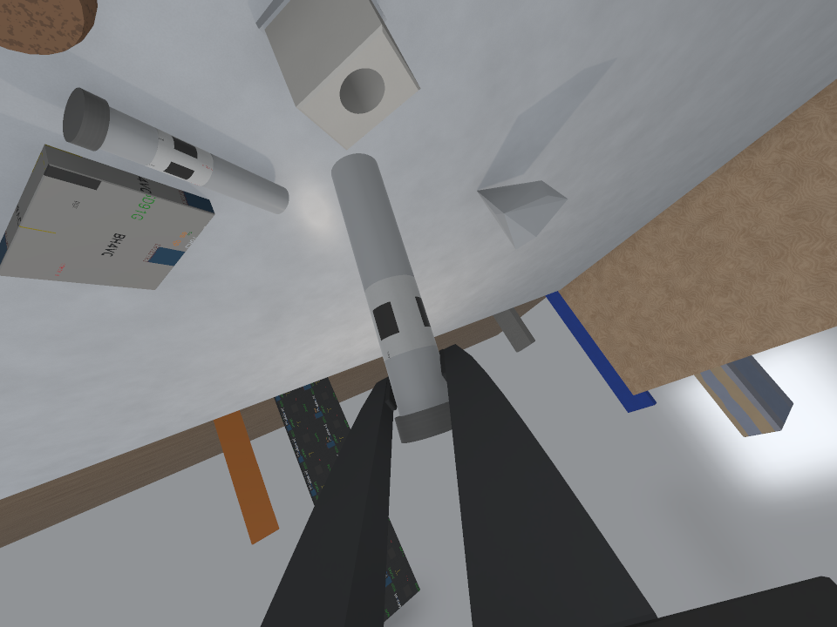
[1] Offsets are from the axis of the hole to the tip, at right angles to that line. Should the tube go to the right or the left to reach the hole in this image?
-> The right
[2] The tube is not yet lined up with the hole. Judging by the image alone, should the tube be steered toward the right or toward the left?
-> Toward the right
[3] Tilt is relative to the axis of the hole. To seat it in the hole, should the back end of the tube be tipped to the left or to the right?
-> right
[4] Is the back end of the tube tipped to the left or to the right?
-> left
